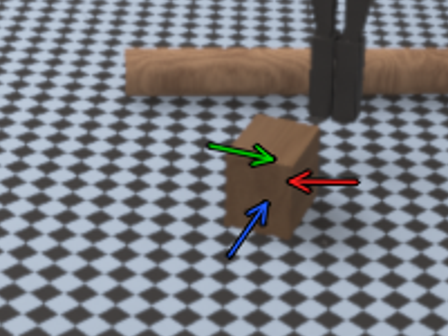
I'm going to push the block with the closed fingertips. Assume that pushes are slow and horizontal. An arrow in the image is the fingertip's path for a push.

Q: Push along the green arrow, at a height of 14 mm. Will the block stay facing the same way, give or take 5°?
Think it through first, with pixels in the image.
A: The push goes from (209, 145) to (271, 159).
In the image, it goes mostly right.
The center of mass is at (272, 175).
The push's line passes above the center of mass.
Pushing right, above the center of mass, turns it clockwise.
Answer: No.
